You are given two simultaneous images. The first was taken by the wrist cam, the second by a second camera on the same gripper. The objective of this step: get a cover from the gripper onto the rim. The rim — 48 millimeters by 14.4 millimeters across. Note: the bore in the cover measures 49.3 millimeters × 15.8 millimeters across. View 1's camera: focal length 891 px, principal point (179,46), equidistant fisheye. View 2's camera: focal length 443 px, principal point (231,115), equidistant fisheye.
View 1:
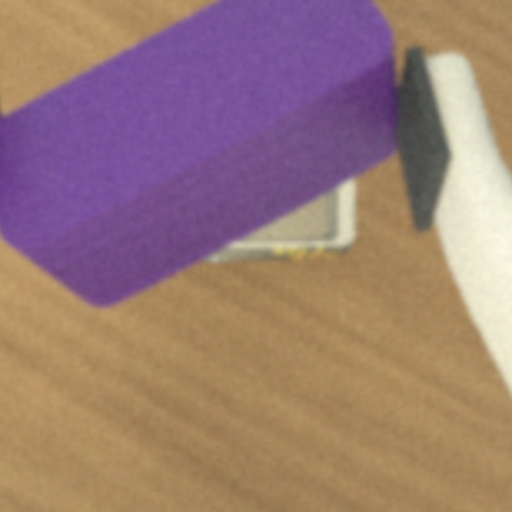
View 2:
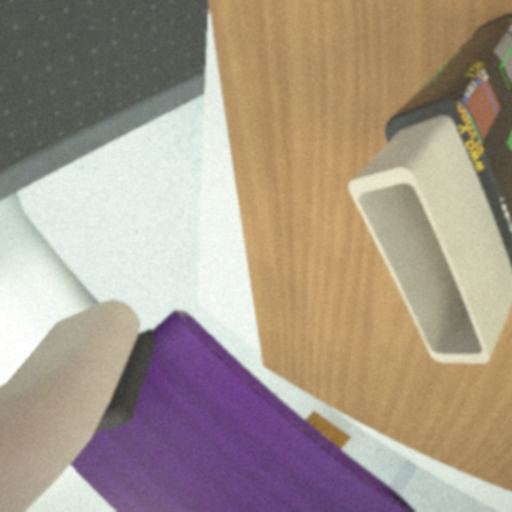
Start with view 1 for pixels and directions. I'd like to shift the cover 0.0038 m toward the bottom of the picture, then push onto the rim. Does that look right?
Not yet. Swing the cover's back end 12.3° to the right and 20.1° toward the bottom of the picture, pivoting on its leading end. Roll it 26.9° clockwise, as seen from its back end. Then make that move, and guide it straight on.

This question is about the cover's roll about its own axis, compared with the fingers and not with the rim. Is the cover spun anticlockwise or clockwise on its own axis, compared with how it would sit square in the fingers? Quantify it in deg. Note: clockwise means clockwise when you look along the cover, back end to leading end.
24.3° anticlockwise

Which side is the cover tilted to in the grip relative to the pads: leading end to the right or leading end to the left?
Right
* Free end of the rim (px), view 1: (224,208)
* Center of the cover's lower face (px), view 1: (224,181)
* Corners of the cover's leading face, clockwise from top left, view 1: (47,212), (350,49), (413,145), (89,318)
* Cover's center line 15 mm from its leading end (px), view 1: (200,138)
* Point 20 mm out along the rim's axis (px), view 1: (224,208)
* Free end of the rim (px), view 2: (425,280)
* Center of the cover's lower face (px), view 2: (301,422)
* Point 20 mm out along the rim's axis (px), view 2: (374,357)
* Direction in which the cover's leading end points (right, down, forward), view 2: [0.71, -0.64, 0.30]
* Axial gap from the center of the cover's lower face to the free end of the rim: 0.0354 m
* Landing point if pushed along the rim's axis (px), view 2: (409,281)
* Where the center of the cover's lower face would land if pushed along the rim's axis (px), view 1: (224,188)
